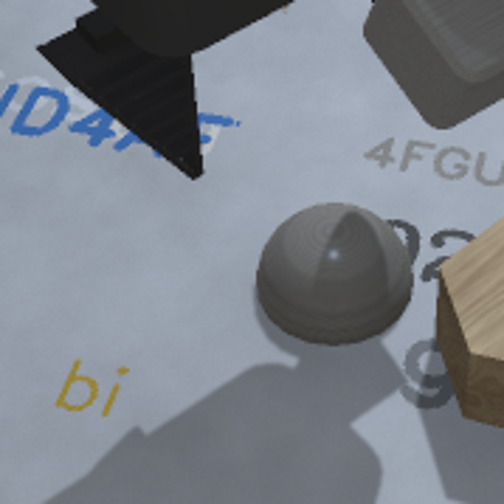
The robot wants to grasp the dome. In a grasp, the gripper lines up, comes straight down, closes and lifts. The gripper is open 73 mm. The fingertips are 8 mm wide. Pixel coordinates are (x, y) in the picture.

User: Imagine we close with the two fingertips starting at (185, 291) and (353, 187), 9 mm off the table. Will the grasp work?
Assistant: No.
